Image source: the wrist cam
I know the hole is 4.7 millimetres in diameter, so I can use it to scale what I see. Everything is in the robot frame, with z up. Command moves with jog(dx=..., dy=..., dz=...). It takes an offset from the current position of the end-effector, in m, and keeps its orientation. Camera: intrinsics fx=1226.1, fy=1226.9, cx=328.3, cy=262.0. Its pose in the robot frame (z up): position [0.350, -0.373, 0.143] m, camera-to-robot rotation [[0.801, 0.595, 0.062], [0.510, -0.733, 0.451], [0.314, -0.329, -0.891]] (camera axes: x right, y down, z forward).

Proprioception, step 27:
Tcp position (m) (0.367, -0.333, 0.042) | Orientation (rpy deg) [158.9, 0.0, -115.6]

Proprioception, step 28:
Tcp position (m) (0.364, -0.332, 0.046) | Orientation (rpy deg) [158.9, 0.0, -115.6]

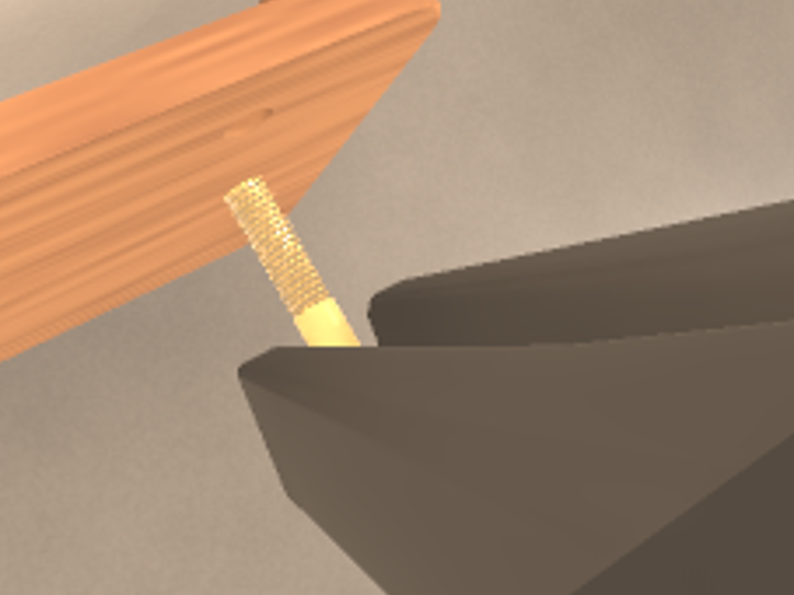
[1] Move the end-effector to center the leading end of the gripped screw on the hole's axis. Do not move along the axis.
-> jog(dx=0.001, dy=0.001, dz=0.005)
